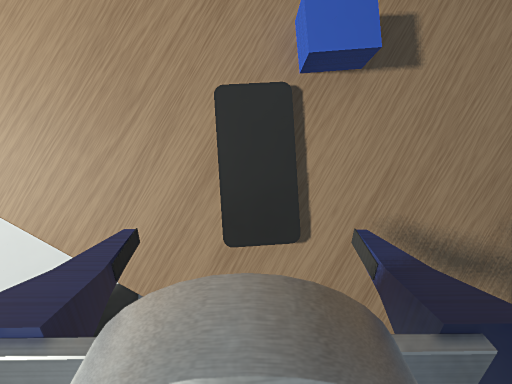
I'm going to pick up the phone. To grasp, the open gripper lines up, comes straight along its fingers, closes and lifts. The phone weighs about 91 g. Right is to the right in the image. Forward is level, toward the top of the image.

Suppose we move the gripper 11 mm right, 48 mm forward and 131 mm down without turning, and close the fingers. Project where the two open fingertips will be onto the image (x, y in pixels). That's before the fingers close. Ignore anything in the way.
(203, 164) and (312, 165)

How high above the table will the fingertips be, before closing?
7 mm

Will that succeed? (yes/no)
yes

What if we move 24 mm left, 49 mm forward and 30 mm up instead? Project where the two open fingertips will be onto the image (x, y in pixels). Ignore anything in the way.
(41, 120) and (321, 125)

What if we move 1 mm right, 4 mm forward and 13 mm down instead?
(150, 224) and (345, 224)

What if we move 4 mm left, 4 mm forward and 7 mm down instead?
(136, 226) and (339, 226)

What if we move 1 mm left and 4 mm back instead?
(136, 244) and (350, 244)
